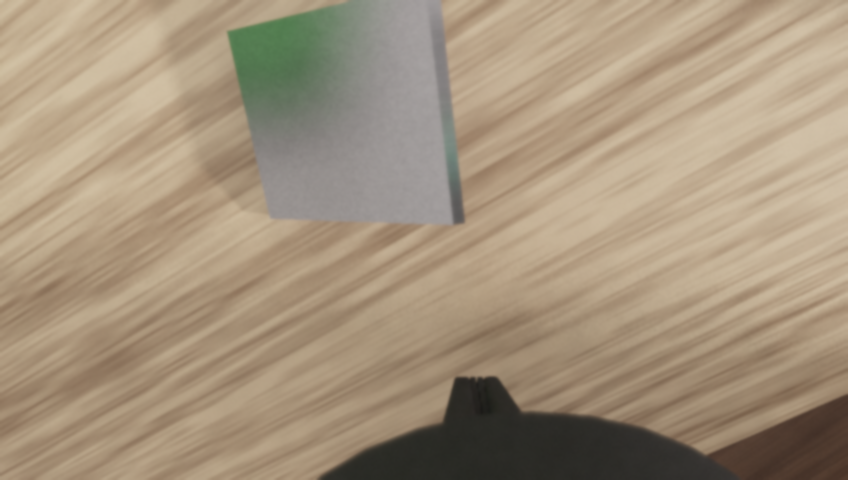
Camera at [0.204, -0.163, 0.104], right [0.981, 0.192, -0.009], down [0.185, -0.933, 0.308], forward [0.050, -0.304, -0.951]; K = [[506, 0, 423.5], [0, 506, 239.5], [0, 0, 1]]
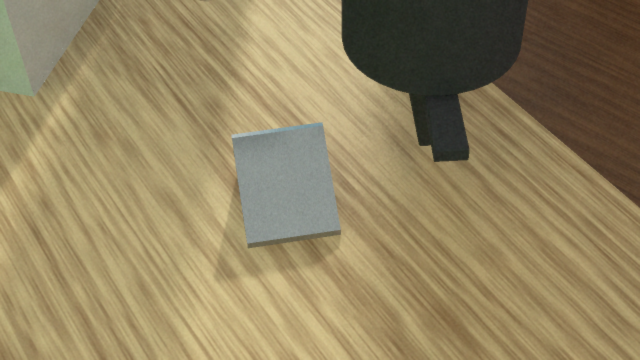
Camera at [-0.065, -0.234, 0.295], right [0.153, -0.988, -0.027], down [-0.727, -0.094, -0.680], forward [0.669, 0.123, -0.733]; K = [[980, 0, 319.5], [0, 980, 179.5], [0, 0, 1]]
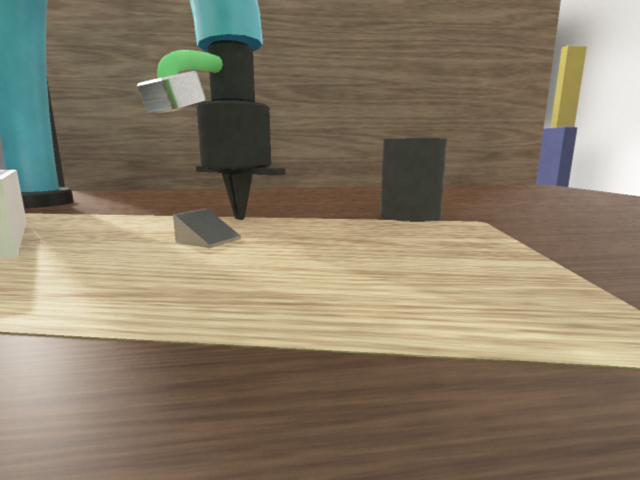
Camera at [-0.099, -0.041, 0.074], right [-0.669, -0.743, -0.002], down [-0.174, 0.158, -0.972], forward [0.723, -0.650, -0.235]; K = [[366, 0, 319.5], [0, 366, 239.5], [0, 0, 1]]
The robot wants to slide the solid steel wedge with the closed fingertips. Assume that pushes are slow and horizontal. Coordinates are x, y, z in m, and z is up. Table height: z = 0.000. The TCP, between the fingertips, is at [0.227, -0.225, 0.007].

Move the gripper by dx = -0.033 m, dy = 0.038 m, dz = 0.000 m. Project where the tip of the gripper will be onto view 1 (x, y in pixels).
[352, 191]

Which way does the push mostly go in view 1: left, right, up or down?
up

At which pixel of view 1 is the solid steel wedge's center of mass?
[370, 115]

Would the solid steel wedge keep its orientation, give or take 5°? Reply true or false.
false
